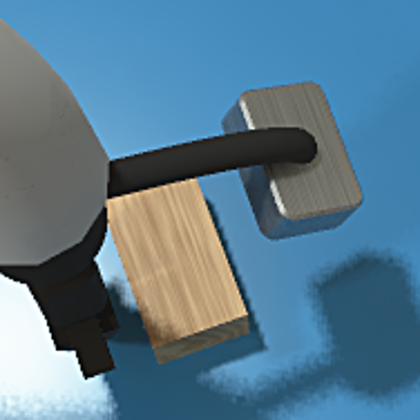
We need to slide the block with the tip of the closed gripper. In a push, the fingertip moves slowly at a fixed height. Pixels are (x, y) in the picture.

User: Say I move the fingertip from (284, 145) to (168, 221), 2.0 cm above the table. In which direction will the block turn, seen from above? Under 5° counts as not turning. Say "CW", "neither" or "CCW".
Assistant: CCW
